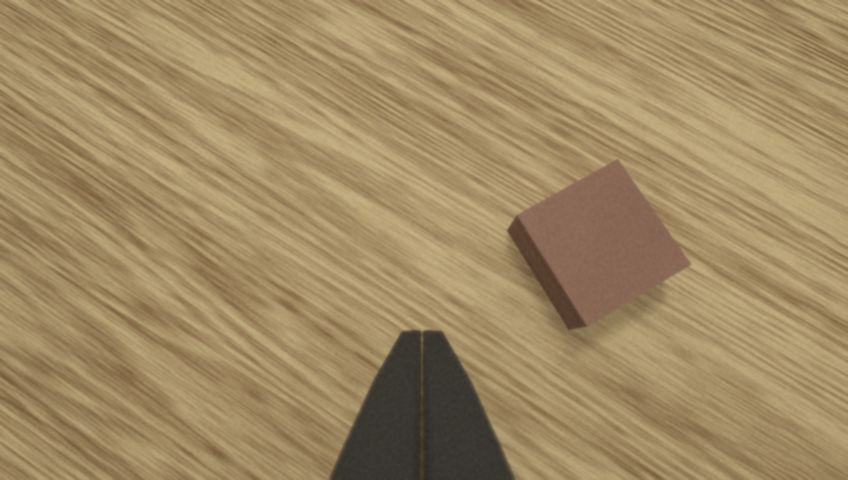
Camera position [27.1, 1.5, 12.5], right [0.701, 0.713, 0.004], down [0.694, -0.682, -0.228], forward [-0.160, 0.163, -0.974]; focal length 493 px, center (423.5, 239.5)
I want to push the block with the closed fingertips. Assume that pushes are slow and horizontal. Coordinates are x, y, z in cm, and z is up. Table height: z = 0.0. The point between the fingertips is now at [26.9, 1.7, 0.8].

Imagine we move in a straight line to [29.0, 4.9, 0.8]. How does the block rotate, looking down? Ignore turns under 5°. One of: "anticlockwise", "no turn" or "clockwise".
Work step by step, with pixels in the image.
The push goes from [422, 344] to [581, 307].
In the image, it goes mostly right.
The center of mass is at [592, 246].
The push's line passes below the center of mass.
Pushing right, below the center of mass, turns it counterclockwise.
Answer: anticlockwise

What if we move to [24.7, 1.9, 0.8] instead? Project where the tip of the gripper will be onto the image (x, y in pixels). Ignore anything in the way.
[363, 270]

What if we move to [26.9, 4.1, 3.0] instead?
[507, 253]

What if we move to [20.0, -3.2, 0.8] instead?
[72, 280]
